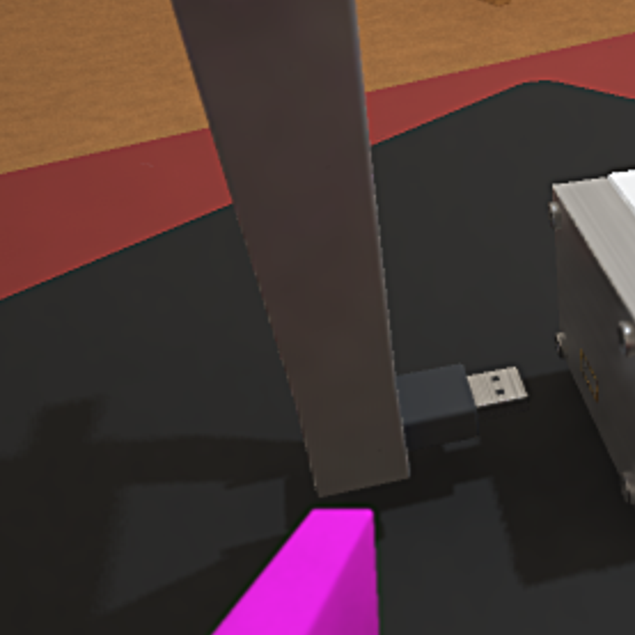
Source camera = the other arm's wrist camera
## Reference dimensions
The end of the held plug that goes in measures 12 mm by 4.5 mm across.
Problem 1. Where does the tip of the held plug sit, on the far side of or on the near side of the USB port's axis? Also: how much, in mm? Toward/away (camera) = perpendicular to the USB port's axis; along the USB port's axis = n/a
Hard to tell from this view: somewhere between 5.0 mm to the near side and 7.0 mm to the far side. A closer look or another angle would help.

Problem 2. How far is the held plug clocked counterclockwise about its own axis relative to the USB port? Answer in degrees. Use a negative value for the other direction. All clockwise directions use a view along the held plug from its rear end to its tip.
0

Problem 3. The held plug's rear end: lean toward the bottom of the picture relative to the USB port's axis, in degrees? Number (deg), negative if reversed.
0

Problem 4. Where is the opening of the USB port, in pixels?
(589, 375)

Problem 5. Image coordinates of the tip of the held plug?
(522, 388)

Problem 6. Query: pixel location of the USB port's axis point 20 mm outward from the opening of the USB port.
(504, 391)

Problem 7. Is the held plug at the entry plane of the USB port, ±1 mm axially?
No

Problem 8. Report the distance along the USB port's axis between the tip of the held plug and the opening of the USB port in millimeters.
15.8 mm

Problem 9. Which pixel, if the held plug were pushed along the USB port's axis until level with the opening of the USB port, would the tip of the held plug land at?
(589, 375)

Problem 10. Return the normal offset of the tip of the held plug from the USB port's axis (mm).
0.1 mm
